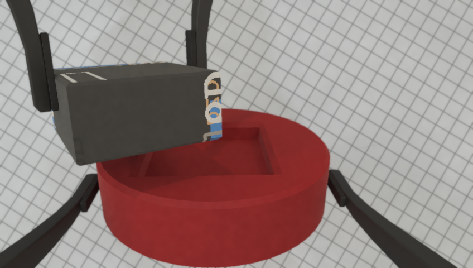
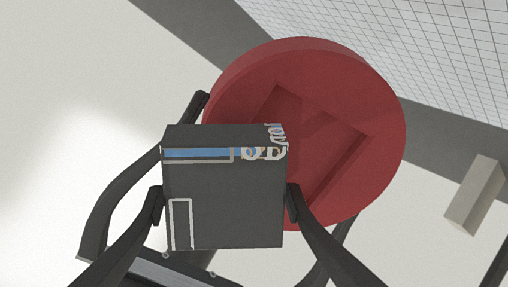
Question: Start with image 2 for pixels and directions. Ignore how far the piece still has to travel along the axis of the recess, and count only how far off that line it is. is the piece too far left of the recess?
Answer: yes
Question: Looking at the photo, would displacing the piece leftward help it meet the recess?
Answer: No
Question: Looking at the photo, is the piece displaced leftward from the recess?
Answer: Yes
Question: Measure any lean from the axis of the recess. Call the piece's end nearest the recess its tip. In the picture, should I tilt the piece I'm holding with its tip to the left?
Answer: No
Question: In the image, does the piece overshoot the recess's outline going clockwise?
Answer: No.
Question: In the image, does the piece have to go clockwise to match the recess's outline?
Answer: Yes.
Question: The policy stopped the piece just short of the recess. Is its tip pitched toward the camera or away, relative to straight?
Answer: Its tip is pitched away from the camera.
